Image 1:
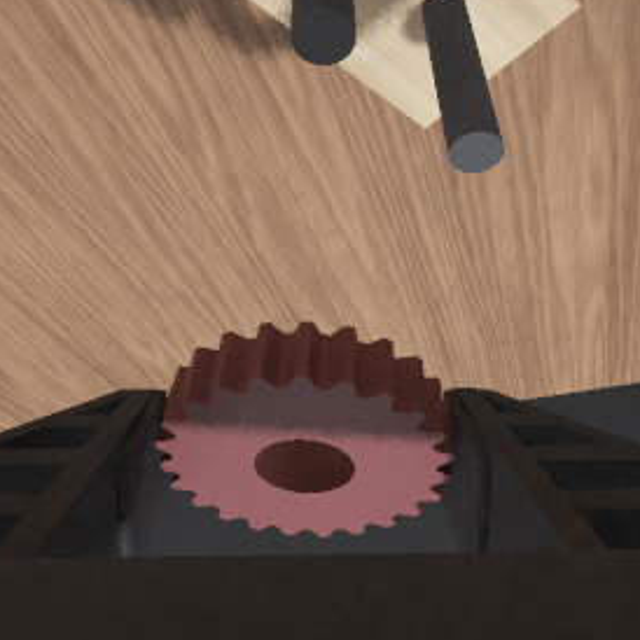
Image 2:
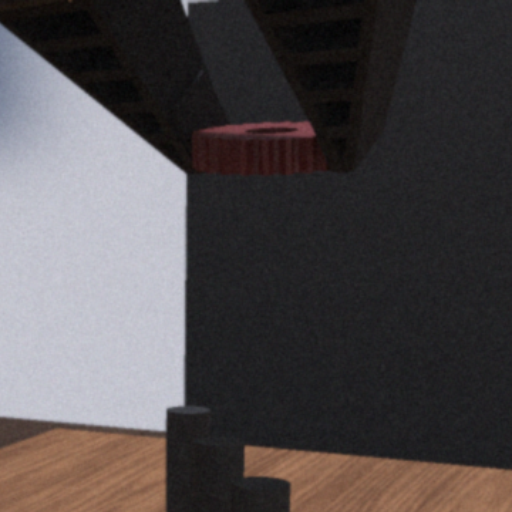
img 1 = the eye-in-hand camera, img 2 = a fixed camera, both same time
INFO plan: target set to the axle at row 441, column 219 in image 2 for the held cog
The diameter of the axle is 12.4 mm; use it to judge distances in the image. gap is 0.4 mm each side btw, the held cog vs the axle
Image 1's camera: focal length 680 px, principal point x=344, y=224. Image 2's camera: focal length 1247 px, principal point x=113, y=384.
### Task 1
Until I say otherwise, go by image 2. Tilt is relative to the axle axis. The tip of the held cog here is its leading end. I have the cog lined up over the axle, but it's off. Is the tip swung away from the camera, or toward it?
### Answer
Away from the camera.

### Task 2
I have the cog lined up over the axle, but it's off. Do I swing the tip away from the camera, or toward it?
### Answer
Toward the camera.

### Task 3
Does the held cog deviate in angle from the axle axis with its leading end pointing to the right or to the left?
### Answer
right

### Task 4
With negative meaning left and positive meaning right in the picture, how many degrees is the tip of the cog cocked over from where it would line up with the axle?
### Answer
2°

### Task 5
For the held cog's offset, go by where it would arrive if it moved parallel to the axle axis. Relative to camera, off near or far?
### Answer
Far

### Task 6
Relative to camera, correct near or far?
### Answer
Near
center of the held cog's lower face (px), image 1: x=309, y=413
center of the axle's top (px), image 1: x=323, y=38
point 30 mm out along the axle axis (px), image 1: x=324, y=145
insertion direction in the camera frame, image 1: [-0.03, -0.75, 0.66]
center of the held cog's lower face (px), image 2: x=271, y=164
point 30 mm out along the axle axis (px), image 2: x=221, y=319
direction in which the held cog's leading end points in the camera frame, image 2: [0.05, 0.95, 0.30]
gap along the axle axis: 67 mm
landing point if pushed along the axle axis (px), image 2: x=266, y=433
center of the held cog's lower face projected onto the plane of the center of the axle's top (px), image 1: x=311, y=106

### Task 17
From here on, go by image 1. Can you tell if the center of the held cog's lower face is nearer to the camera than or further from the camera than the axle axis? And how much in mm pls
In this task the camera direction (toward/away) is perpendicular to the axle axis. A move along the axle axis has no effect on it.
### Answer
16 mm further

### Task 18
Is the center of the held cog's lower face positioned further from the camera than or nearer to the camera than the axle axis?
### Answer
further
